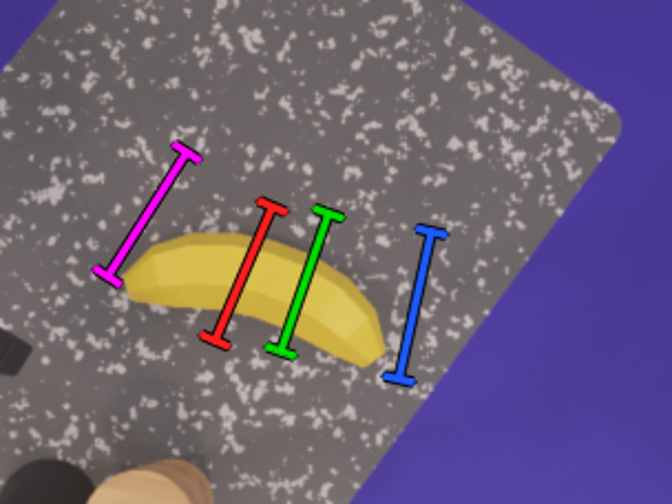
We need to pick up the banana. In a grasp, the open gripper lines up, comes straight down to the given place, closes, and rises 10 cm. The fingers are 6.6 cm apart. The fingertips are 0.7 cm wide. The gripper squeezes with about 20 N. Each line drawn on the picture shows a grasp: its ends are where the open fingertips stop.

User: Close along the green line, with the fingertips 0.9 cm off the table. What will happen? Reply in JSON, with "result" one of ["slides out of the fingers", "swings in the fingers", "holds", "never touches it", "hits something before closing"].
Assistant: {"result": "holds"}
